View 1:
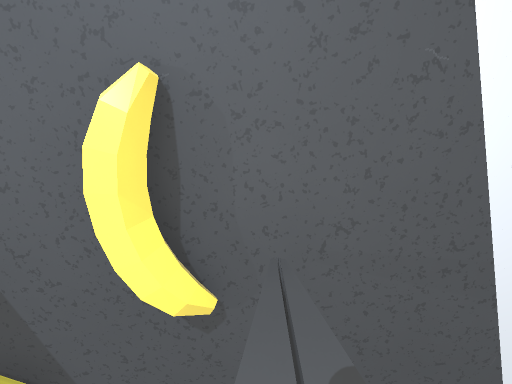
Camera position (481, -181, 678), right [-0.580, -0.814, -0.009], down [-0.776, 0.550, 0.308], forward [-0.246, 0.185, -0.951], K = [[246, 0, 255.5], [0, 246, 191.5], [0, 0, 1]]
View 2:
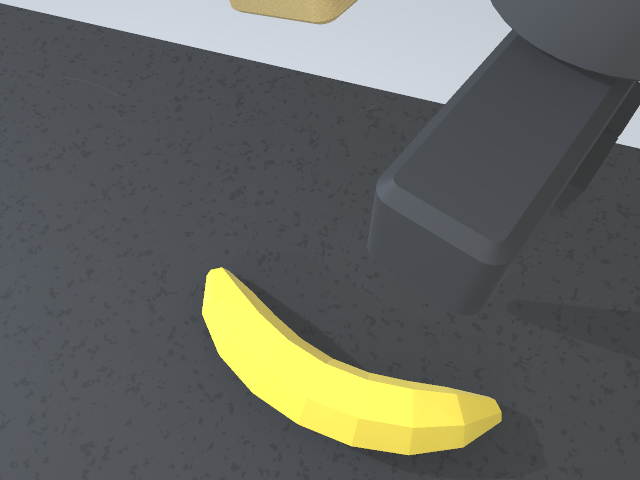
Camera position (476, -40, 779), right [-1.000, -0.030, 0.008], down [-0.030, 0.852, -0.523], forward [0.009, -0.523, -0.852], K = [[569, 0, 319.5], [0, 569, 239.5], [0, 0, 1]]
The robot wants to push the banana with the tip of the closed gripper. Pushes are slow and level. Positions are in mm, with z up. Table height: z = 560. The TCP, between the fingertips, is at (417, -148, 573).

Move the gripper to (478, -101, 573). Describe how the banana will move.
It slides, and turns clockwise by about 15° (seen from above).
